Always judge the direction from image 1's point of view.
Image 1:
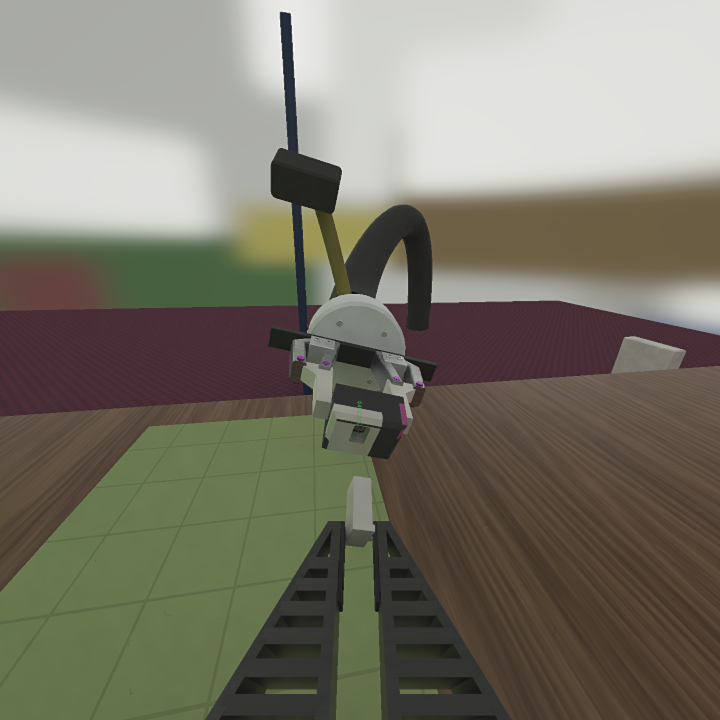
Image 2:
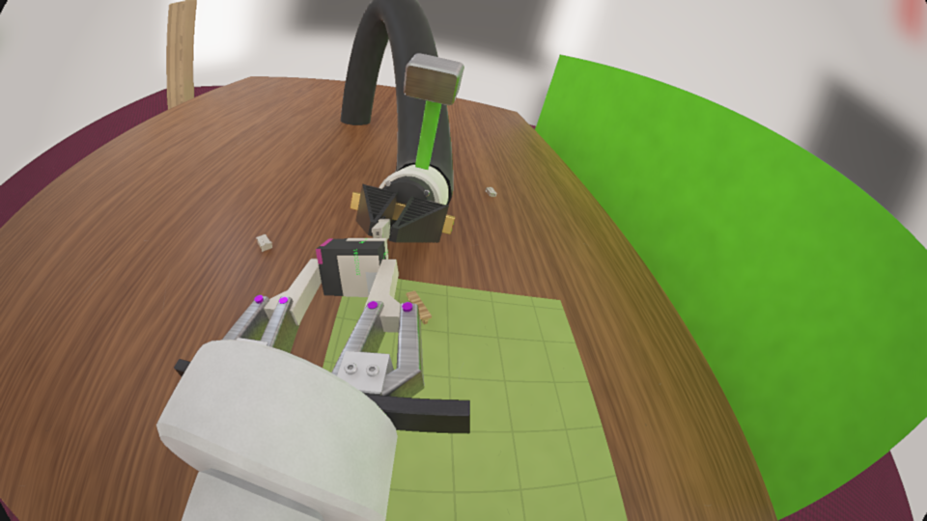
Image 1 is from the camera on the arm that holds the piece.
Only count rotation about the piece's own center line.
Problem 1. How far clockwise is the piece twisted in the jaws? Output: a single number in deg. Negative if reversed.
15
